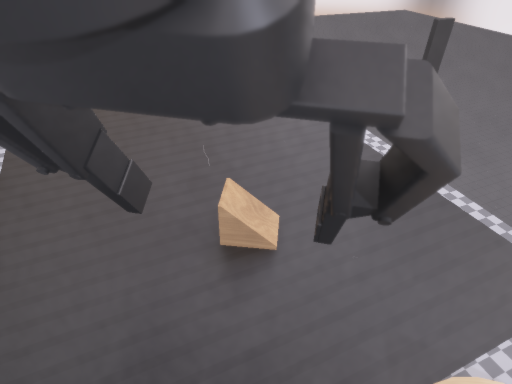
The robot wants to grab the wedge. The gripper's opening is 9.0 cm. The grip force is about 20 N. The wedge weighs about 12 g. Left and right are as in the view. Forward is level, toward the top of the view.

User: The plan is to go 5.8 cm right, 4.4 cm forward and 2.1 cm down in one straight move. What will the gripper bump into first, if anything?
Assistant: The wedge
